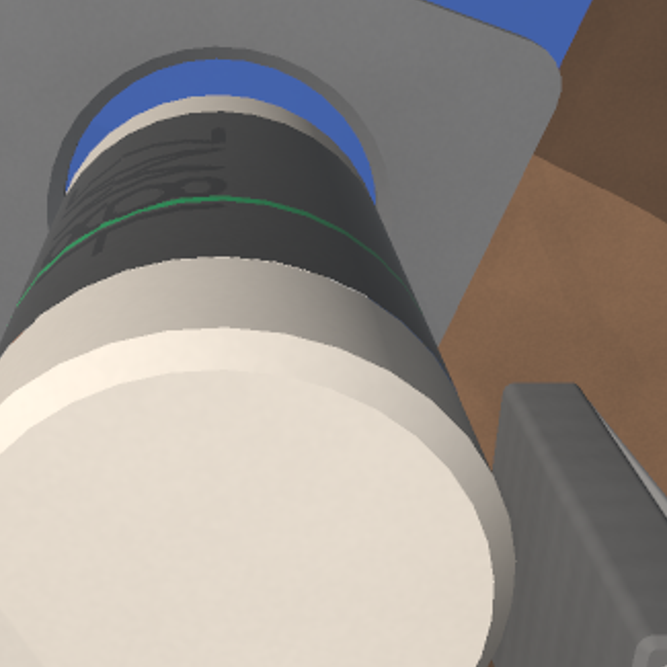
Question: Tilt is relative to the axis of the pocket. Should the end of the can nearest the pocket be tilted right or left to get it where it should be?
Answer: right
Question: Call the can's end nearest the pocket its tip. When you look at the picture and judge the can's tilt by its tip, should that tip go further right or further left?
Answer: The tip should go further right.
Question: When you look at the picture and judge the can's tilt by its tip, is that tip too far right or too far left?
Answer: The tip is too far left.
